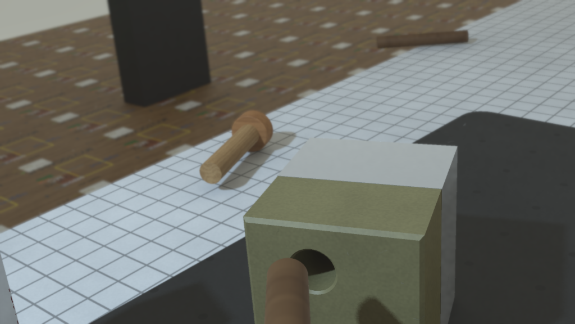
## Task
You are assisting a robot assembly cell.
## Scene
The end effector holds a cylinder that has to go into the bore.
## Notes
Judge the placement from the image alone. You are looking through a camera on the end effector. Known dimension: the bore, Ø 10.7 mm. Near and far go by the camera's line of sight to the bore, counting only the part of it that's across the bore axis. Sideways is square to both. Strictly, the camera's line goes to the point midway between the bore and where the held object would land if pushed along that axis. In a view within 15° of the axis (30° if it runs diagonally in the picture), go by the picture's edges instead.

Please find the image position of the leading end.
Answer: [287, 276]

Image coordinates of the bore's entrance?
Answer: [312, 272]

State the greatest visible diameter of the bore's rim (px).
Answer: 47 px

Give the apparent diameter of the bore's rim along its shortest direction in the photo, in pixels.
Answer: 38 px

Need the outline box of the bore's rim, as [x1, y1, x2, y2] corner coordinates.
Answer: [290, 251, 334, 292]

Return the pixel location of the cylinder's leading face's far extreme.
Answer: [278, 292]

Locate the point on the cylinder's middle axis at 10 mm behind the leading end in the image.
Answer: [287, 303]

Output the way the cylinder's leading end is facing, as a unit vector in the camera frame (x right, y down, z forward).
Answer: [0.00, -0.36, 0.93]

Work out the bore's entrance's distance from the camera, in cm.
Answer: 16.5 cm

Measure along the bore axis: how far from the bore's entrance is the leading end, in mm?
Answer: 18.7 mm

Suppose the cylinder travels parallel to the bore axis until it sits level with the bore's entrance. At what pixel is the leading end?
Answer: [316, 231]

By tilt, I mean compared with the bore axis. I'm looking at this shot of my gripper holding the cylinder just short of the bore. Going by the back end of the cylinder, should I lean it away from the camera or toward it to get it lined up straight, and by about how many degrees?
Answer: Away from the camera, 12°

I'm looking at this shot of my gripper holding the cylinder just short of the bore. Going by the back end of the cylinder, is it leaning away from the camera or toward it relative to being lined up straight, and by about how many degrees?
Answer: Toward the camera, 12°

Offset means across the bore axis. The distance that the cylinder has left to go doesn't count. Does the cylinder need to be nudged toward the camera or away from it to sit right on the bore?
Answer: Away from it

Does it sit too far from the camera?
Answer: No.

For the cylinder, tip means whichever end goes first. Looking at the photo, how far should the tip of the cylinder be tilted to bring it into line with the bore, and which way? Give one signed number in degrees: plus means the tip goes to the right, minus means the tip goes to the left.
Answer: 16°

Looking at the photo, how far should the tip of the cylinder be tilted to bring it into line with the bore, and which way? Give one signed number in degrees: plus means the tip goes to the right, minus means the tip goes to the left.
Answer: 16°
